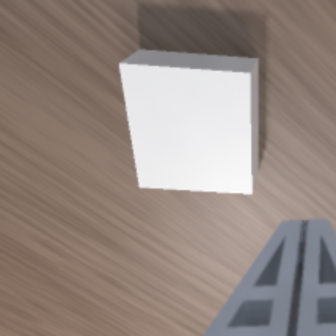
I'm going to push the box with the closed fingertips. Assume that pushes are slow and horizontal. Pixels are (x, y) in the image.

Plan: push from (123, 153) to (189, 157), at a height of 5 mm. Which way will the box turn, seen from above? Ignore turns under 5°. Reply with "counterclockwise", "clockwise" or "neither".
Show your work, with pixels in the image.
In the image, it goes mostly right.
The center of mass is at (197, 124). Projected to the push's height, it's at (201, 117).
The push's line passes below the center of mass.
Pushing right, below the center of mass, turns it counterclockwise.
Answer: counterclockwise
